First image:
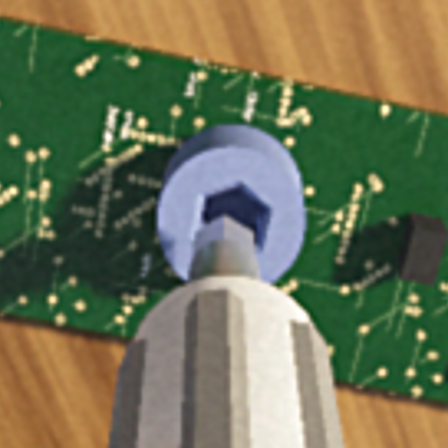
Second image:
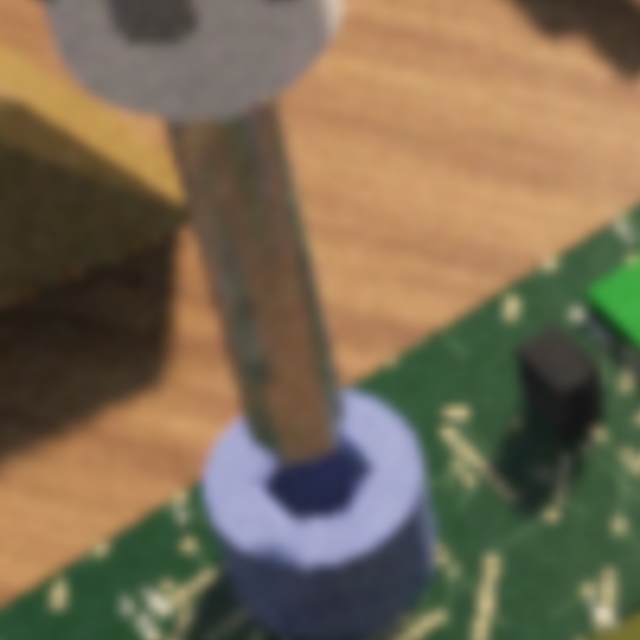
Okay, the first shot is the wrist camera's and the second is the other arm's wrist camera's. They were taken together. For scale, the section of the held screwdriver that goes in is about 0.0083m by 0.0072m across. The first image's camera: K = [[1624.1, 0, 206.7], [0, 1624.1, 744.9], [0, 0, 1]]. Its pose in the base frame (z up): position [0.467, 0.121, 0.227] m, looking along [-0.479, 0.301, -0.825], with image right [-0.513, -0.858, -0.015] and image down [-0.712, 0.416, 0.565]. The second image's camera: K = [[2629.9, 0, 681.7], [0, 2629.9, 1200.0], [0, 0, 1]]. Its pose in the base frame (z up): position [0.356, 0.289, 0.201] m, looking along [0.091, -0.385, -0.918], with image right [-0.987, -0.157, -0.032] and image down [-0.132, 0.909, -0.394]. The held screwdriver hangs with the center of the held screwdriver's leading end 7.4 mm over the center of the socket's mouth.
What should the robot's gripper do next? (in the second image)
Twist the held screwdriver 11° clockwise, as seen from its tail end. Move the held screwdriver 1.3 mm to the far side. Then guide it straight in.
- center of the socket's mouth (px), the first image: [231, 223]
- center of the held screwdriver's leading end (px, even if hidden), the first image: [223, 248]
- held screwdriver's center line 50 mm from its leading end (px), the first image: [226, 404]
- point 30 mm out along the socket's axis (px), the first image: [230, 305]
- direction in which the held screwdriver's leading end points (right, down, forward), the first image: [0.00, -0.55, 0.83]
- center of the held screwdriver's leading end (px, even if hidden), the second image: [299, 430]
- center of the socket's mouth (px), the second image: [312, 475]
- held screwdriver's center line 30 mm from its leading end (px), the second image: [229, 144]
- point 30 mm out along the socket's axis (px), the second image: [247, 213]
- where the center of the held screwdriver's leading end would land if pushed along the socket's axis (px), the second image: [313, 488]
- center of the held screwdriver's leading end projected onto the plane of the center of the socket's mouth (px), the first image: [223, 230]
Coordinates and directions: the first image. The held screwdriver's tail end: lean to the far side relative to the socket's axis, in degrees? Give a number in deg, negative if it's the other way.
-1
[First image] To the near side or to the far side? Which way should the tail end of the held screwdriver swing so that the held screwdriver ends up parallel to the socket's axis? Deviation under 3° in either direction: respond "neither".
neither
